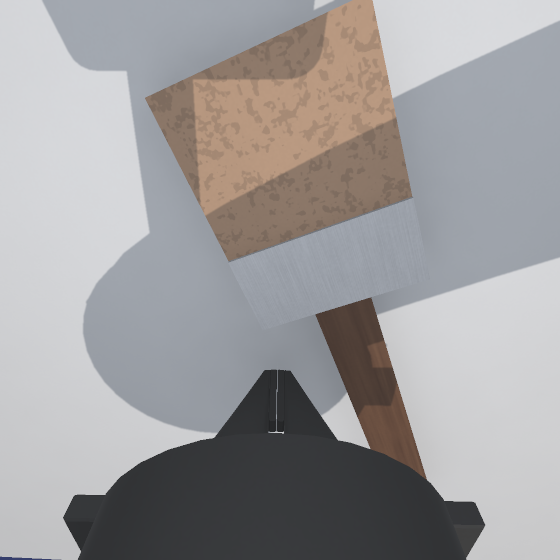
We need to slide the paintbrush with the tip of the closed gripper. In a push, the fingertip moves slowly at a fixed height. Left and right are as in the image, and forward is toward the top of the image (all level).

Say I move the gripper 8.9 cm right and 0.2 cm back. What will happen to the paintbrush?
It slides, and turns counterclockwise by about 35° (seen from above).

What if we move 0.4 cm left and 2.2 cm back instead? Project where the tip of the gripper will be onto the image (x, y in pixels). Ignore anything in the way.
(266, 413)

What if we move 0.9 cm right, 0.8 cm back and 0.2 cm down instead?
(301, 387)

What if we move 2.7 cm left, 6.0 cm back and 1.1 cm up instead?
(216, 492)

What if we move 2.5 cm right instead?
(343, 375)

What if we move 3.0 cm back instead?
(277, 427)

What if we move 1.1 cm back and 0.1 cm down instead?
(277, 393)
